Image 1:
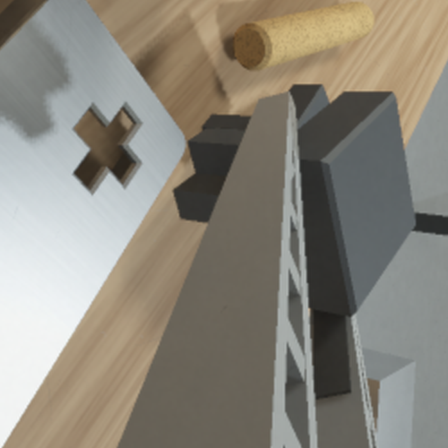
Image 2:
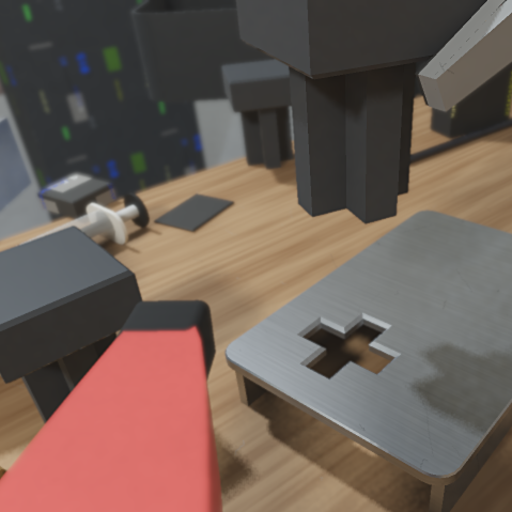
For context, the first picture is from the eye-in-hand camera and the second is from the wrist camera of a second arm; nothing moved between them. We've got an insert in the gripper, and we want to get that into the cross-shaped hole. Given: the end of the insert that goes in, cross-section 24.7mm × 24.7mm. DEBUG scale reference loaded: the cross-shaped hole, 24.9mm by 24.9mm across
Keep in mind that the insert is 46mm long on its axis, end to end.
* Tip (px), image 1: (208, 179)
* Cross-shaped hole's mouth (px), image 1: (109, 147)
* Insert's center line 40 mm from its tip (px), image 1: (351, 194)
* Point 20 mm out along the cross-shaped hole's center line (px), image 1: (161, 151)
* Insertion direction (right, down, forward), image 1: [-0.85, 0.00, 0.52]
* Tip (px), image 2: (353, 198)
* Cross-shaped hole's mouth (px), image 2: (347, 344)
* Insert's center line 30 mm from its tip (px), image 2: (353, 58)
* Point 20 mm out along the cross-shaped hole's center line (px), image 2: (345, 280)
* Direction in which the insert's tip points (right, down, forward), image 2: [0.04, 0.79, 0.61]
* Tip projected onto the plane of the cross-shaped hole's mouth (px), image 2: (355, 329)
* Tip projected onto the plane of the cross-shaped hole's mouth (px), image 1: (101, 168)
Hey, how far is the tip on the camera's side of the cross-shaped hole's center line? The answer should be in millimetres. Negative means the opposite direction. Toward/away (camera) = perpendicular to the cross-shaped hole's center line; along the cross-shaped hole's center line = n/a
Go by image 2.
-5.9
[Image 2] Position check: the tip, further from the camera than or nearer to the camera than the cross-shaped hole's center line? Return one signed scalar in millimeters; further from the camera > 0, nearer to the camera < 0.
5.9
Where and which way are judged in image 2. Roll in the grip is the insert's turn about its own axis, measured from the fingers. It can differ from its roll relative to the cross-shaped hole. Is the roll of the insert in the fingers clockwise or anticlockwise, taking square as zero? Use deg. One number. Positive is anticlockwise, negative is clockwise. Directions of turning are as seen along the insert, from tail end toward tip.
-11
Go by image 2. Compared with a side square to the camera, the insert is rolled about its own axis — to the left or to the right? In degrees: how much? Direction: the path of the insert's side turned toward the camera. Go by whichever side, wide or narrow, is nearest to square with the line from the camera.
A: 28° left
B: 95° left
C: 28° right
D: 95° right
C
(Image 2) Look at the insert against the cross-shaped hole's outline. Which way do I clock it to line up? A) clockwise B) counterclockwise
B
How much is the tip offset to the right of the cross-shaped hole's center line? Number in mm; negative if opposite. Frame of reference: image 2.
2.2
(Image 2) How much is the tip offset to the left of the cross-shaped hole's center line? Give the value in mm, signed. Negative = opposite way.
-2.2
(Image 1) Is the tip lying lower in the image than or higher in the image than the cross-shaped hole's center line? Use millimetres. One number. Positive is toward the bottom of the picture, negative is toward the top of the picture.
6.0
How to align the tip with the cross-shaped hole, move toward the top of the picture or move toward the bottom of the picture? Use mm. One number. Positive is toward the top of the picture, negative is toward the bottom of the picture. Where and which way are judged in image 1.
6.0
